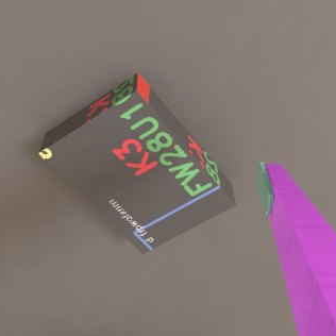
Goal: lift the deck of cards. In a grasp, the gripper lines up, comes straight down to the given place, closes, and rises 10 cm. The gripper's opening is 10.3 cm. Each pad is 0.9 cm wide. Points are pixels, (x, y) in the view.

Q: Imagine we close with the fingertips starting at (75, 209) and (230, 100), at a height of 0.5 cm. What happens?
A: It's held firmly, and lifts cleanly.
